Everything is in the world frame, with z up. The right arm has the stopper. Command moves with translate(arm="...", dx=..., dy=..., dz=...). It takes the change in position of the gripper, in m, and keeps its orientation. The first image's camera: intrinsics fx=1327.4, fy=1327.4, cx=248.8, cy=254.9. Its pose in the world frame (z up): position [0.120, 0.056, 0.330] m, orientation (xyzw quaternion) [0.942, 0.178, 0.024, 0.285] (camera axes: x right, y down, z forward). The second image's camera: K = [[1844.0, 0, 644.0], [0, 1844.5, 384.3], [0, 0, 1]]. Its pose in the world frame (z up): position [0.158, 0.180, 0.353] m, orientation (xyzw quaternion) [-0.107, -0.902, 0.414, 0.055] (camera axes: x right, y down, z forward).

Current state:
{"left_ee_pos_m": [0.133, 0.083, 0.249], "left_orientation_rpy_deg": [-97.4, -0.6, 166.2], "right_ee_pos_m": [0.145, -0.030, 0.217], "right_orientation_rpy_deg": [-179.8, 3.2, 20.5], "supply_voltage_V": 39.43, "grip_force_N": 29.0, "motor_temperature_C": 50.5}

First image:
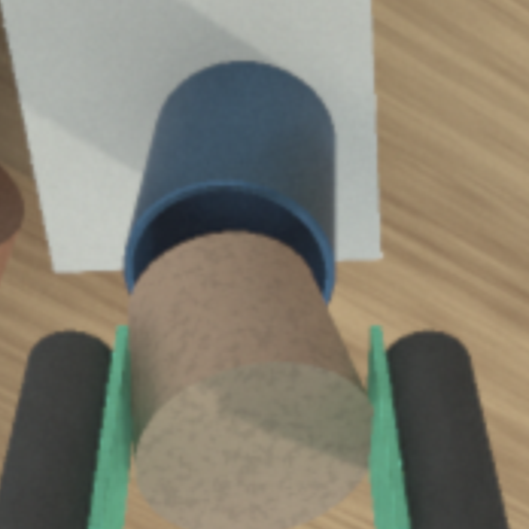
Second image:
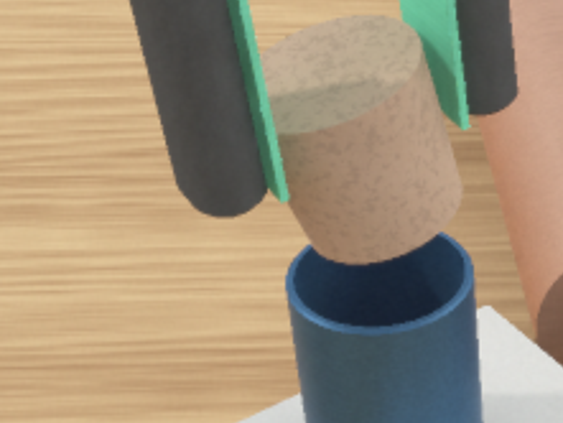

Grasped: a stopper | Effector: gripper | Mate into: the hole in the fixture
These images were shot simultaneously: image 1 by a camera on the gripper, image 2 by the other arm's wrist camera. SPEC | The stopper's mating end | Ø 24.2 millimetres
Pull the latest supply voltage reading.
39.43 V
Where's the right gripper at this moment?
[0.145, -0.030, 0.217]
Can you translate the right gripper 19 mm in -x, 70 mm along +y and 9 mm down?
translate(arm="right", dx=-0.019, dy=0.070, dz=-0.009)
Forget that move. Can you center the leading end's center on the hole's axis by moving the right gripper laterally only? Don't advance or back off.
translate(arm="right", dx=0.001, dy=-0.004, dz=0.000)
